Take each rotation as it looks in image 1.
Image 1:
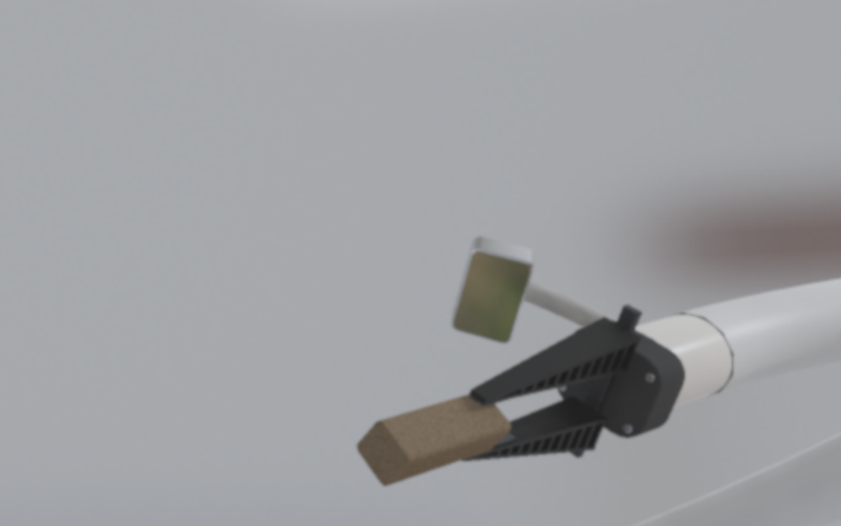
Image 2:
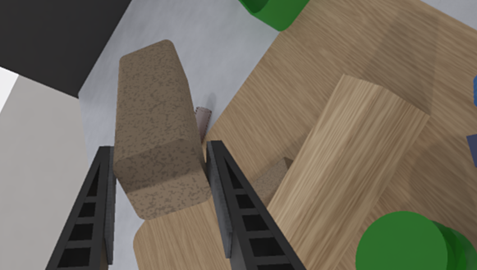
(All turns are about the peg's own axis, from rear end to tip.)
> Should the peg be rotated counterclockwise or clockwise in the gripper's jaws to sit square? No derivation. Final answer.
counterclockwise
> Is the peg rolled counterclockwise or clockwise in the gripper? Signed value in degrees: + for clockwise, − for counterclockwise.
+20
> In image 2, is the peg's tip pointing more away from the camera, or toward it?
away
